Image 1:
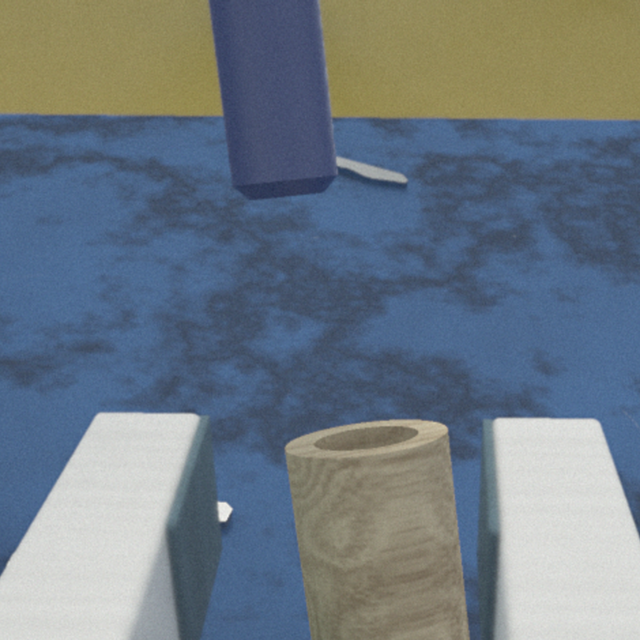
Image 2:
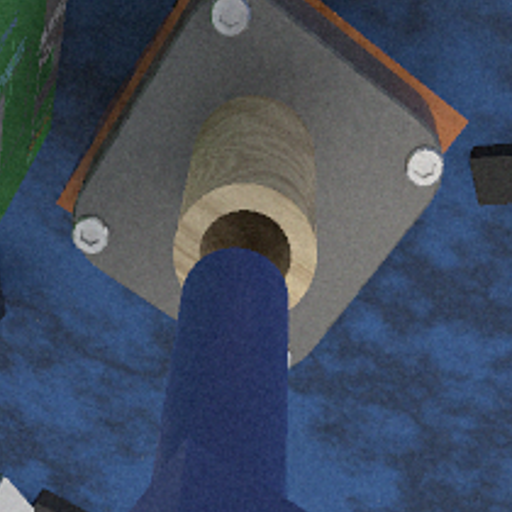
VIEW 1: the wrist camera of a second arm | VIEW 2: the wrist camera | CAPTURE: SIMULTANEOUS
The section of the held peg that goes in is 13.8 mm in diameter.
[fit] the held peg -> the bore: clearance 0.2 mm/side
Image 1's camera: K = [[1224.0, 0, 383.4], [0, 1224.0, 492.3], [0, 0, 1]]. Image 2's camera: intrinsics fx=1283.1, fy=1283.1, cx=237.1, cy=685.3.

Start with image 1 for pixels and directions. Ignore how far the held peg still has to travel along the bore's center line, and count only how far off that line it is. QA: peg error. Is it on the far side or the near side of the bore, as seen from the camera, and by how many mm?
Far side, 4.4 mm
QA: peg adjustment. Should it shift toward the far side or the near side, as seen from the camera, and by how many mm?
Near side, 4.4 mm
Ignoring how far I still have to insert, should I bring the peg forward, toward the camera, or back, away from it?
I should bring it forward.
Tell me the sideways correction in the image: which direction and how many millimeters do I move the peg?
Right, 6.3 mm
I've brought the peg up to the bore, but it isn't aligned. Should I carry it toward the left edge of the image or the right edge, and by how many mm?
The right edge, 6.3 mm
